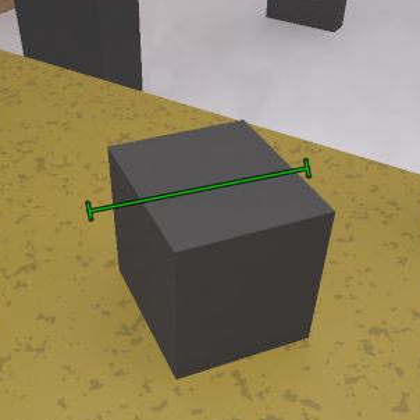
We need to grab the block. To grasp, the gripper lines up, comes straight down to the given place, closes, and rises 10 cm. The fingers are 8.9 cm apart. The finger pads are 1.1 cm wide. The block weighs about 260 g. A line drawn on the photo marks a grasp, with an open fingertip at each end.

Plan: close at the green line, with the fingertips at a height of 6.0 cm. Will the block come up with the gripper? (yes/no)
yes
